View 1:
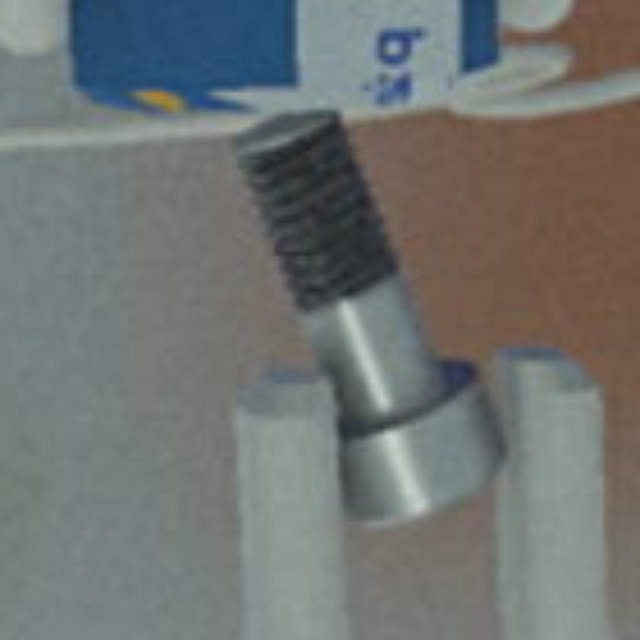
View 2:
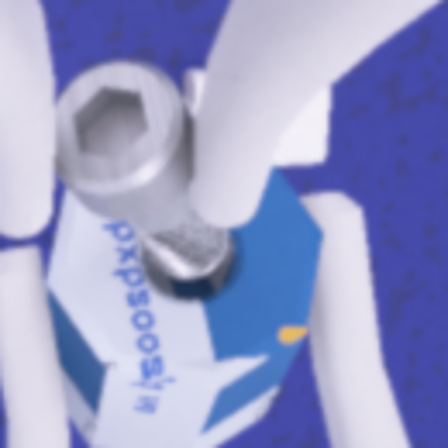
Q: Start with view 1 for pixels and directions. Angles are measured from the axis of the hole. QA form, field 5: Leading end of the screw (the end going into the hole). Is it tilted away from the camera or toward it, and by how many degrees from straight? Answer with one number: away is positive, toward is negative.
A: -6°
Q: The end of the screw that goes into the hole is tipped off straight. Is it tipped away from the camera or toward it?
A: toward
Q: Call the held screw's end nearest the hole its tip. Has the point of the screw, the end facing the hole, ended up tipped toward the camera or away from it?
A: Toward the camera
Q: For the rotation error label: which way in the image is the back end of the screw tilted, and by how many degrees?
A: Right, 20°
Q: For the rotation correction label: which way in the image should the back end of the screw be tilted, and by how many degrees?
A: Left, 20°
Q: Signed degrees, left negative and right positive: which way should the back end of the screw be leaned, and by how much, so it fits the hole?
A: -20°
